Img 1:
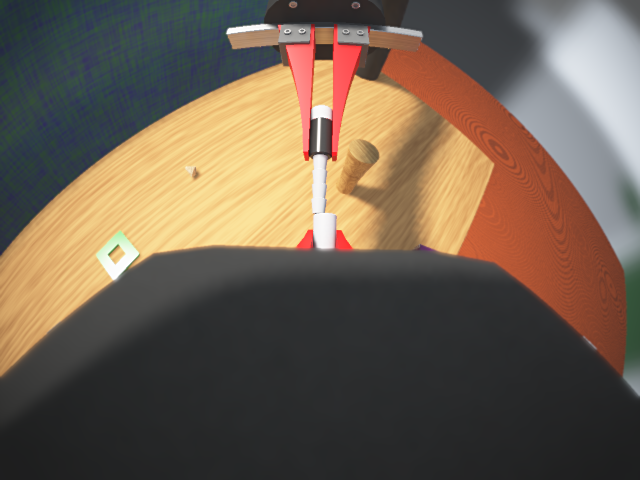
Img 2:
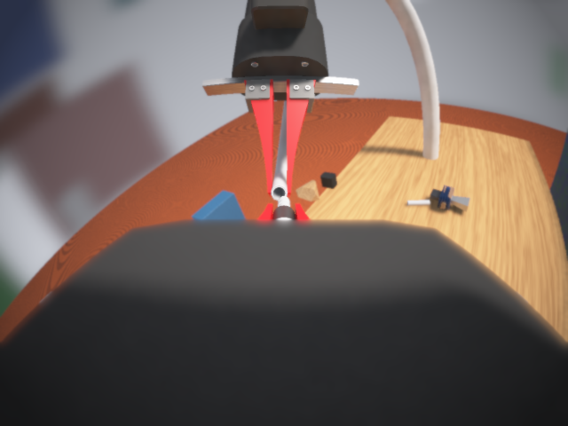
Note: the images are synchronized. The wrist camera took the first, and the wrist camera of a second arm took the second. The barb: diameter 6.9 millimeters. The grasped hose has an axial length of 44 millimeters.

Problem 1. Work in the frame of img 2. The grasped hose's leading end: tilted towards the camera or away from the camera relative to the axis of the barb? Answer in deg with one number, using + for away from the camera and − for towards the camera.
0
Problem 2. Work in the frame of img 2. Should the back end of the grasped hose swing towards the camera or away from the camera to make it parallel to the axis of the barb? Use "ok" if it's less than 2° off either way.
ok
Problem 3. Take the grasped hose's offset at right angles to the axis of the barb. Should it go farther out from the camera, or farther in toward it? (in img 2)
Farther out from the camera, 4.0 mm.
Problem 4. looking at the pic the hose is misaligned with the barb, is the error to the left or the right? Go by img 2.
to the left
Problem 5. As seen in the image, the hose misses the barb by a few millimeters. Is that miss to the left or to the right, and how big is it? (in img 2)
To the left, 3.1 mm
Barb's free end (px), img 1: (318, 213)
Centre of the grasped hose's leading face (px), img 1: (325, 215)
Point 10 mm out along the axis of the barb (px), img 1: (318, 235)
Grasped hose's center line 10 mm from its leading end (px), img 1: (324, 238)
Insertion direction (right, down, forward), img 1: [0.03, -1.00, 0.09]
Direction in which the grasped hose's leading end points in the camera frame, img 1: [0.03, -1.00, 0.09]
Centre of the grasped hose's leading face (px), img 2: (279, 193)
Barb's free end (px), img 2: (283, 200)
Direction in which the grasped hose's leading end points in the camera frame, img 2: [0.00, 0.33, -0.95]
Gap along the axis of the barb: 1.3 mm
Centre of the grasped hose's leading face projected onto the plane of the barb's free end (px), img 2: (279, 193)
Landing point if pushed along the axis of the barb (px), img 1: (325, 212)
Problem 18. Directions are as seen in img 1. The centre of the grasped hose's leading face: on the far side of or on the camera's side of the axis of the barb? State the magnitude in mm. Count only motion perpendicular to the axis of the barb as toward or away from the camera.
Camera's side, 4.1 mm
